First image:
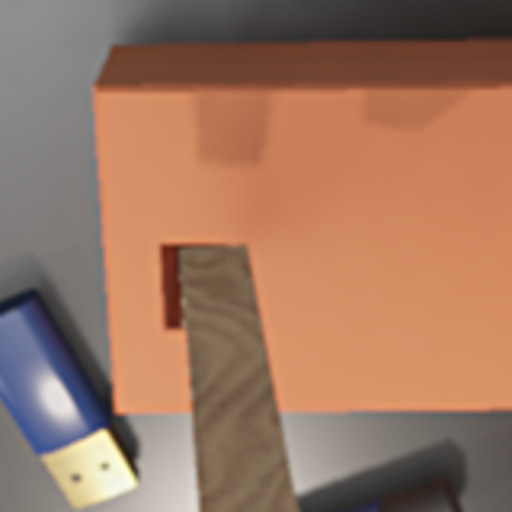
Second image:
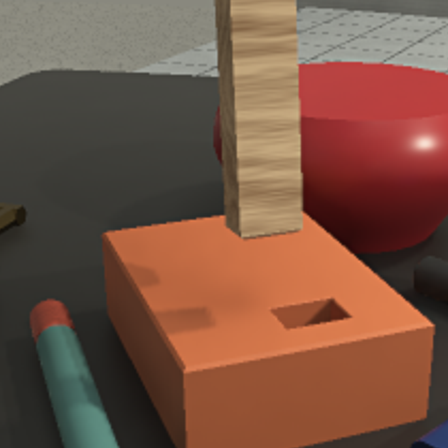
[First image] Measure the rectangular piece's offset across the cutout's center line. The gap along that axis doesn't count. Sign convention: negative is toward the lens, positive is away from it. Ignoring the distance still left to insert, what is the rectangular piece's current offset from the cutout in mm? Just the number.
-8.5
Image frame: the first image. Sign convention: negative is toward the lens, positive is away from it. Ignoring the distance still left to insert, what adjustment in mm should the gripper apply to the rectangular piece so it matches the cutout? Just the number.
8.5
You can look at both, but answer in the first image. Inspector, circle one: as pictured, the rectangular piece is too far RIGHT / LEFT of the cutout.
Right
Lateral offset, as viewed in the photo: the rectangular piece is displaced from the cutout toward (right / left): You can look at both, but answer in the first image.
Right
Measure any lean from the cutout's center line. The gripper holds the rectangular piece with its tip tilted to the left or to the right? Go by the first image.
The tip is tilted to the left.
